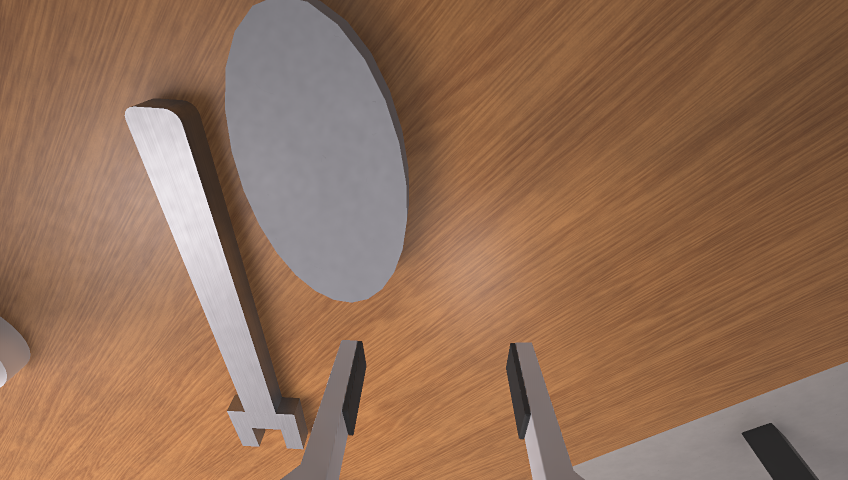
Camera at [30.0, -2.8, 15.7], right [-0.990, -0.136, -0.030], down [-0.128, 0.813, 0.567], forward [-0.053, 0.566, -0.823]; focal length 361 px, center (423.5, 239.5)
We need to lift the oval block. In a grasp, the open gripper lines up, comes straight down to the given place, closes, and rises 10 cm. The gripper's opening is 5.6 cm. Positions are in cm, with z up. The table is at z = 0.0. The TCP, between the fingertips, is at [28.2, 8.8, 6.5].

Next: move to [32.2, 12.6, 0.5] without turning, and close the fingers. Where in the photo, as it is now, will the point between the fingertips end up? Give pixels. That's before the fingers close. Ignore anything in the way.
[358, 303]

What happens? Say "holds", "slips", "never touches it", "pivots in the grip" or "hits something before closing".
never touches it

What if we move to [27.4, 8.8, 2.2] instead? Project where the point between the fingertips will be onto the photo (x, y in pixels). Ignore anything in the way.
[451, 283]

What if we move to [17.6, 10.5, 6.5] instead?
[670, 407]
